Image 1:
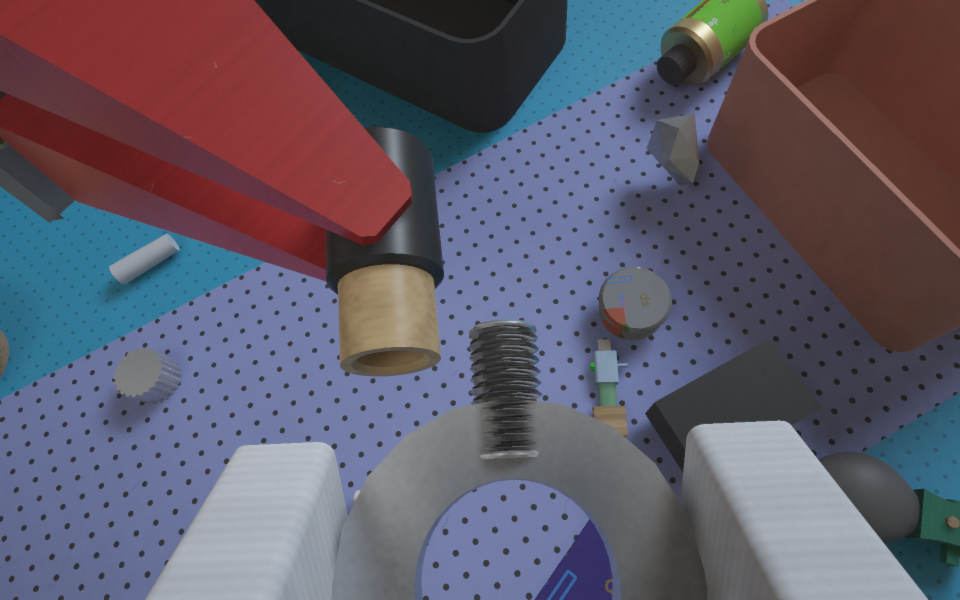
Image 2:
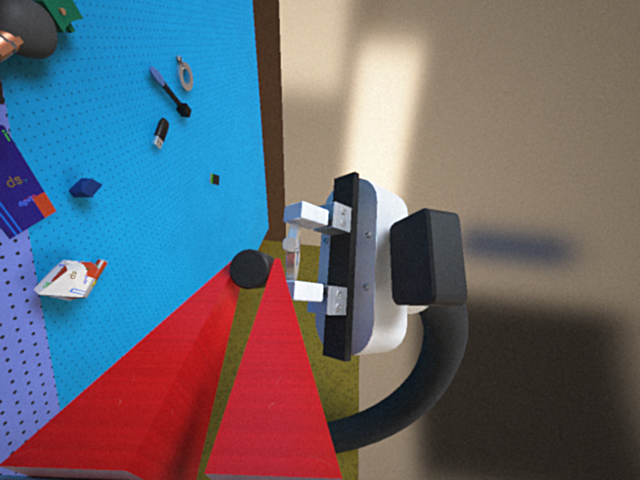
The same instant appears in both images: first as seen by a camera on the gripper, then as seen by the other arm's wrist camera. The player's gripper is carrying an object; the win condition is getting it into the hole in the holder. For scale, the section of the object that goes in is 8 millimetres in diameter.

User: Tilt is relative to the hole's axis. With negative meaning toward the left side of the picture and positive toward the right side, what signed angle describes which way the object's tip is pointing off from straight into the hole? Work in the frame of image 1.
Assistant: +4°
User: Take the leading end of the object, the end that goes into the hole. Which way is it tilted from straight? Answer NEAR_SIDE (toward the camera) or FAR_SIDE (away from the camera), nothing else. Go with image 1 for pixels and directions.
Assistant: NEAR_SIDE
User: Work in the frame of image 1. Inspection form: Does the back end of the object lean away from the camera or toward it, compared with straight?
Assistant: The back end leans 3° away from the camera.
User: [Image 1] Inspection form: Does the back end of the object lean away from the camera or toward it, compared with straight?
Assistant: The back end leans 3° away from the camera.
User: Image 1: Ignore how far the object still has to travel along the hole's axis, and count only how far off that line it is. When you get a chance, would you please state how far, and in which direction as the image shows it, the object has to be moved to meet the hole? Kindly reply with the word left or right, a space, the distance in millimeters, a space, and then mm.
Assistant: left 13.9 mm
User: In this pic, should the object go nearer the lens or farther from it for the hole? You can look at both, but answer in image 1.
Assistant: Farther
